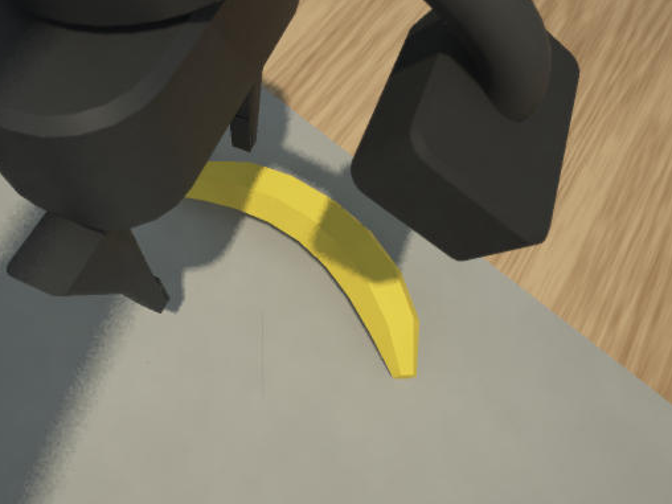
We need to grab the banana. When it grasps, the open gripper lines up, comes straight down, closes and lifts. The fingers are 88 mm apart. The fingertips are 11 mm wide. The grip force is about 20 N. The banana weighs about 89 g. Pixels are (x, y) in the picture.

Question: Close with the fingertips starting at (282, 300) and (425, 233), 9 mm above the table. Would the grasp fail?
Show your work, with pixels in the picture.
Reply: Way in: clear.
The fingers overlap it by 19 mm from their tips.
Width at the pads: 32 mm
Once gripped, the pads press on it about 5° from head-on.
Weight: about 89 g
Center of mass: (307, 231), 31 mm horizontally from the middle of where it's gripped
The pads can hold that.
Answer: No.
